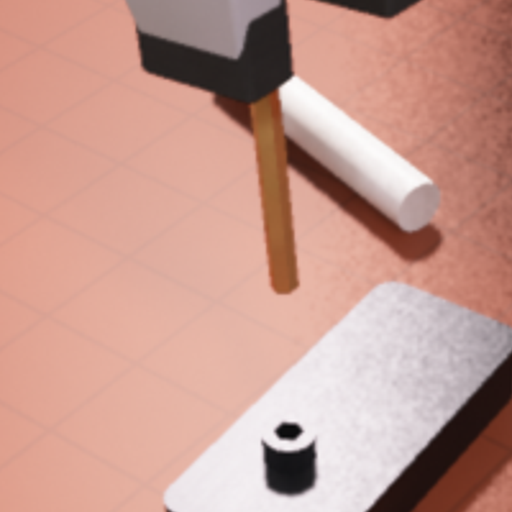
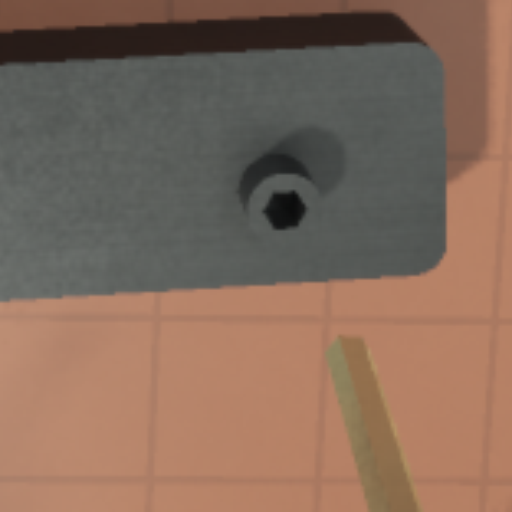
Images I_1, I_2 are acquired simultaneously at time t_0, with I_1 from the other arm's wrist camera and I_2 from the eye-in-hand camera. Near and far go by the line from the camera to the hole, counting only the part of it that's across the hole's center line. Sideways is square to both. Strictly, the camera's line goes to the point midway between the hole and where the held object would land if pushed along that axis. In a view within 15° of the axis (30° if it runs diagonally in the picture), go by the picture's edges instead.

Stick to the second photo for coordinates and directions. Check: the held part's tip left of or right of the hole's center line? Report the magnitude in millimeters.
0 mm

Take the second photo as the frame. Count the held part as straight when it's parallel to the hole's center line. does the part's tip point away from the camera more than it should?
no

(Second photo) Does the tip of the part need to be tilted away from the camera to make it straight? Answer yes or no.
yes

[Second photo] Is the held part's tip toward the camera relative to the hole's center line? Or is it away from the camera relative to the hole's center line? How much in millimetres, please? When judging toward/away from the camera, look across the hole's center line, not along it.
0 mm

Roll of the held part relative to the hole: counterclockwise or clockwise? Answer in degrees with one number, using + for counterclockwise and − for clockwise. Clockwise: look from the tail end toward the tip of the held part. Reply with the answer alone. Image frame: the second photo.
-5
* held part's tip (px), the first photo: (285, 288)
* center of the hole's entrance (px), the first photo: (288, 431)
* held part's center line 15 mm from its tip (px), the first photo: (272, 164)
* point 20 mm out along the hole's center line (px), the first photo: (283, 297)
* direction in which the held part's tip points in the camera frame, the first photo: [0.06, 0.74, 0.67]
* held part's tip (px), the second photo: (347, 351)
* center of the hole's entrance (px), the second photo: (285, 210)
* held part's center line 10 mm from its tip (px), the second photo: (381, 463)
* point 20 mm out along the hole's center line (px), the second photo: (345, 343)
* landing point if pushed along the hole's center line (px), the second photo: (283, 209)
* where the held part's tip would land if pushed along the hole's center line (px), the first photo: (290, 430)
